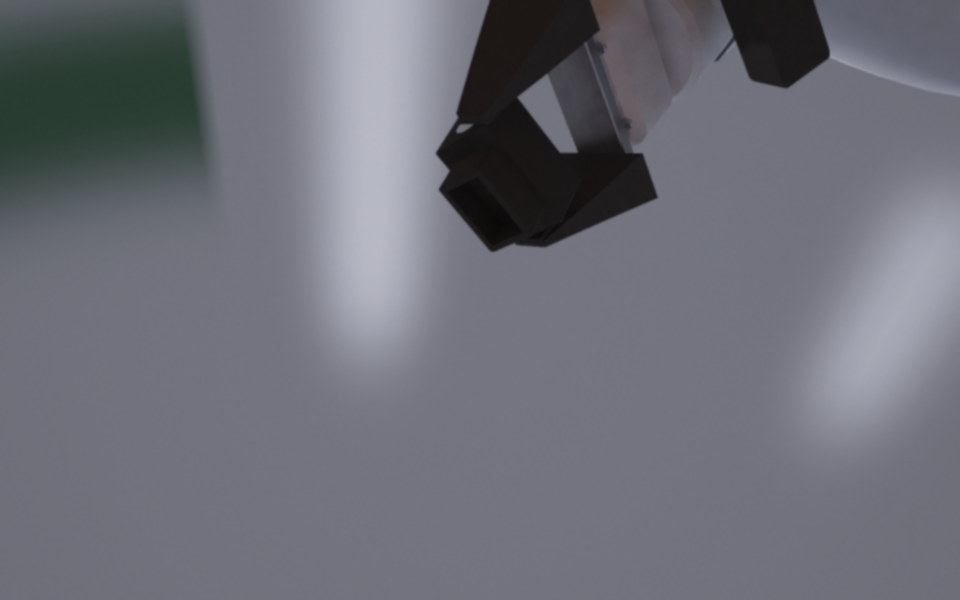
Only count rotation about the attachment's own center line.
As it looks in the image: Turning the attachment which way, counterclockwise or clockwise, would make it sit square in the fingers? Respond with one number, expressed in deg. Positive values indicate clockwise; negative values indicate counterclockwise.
17

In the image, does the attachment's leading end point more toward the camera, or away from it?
Toward

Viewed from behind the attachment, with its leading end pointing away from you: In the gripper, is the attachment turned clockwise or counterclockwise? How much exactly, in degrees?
17° clockwise

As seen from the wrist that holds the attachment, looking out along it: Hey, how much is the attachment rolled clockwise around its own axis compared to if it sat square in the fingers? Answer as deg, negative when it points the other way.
17
